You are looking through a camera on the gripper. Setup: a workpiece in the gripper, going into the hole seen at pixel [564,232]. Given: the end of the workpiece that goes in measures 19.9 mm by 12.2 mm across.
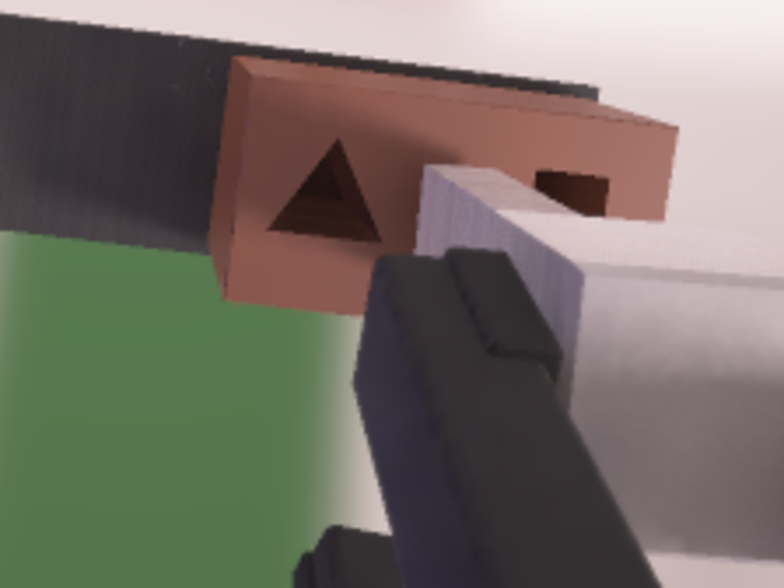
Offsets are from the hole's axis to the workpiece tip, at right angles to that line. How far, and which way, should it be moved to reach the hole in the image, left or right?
20 mm right
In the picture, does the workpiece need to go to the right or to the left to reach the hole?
It needs to go to the right.
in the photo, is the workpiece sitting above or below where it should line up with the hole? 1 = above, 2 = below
1
